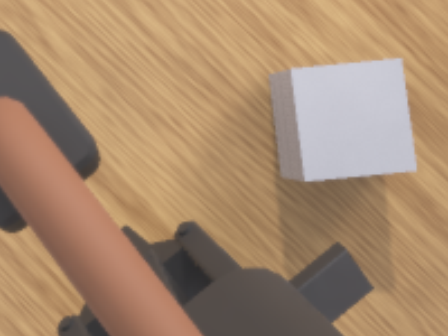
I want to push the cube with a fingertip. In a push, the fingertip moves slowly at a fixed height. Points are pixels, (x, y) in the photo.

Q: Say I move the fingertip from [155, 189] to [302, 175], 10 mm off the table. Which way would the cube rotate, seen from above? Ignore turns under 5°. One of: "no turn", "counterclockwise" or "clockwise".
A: counterclockwise
